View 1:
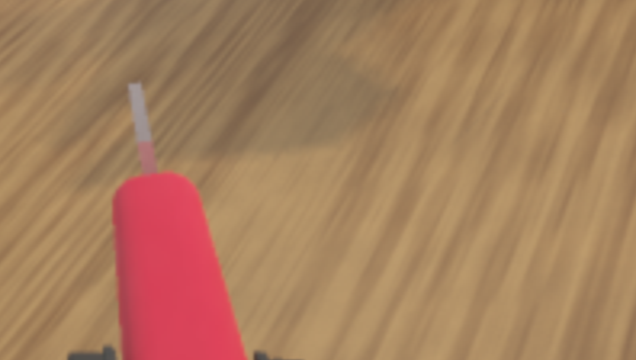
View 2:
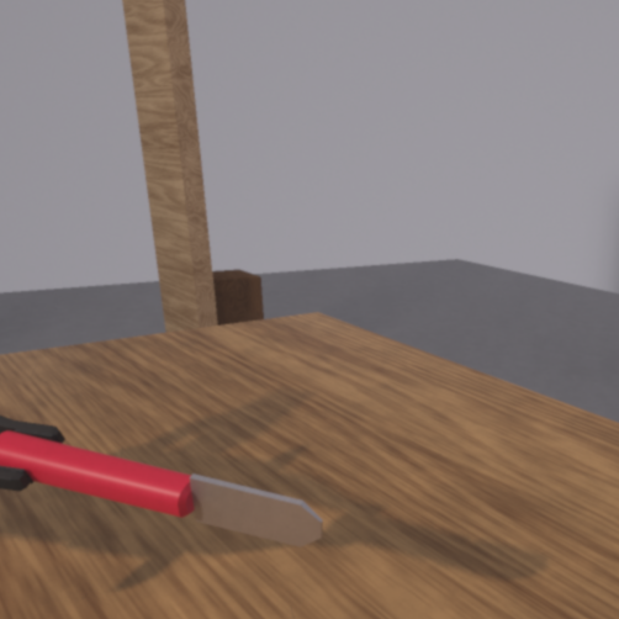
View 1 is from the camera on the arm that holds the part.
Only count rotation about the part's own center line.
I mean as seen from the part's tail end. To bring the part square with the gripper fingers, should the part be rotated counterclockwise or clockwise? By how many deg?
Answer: Clockwise, 12°
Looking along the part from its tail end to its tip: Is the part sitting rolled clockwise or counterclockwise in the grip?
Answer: Counterclockwise
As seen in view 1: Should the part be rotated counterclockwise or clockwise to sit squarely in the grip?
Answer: Clockwise
